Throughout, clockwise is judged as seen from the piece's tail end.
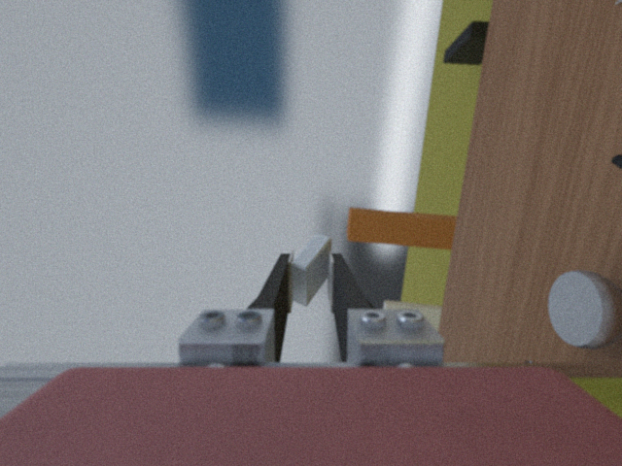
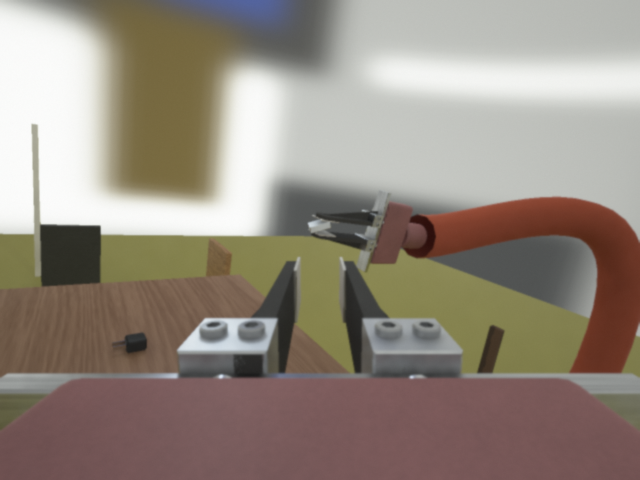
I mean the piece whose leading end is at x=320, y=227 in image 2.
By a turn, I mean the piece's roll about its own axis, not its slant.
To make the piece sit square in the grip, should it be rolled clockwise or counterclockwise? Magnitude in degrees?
Counterclockwise, 29 degrees
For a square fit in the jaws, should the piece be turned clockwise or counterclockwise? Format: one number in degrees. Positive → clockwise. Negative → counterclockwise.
-29
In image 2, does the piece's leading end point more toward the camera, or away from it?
Toward
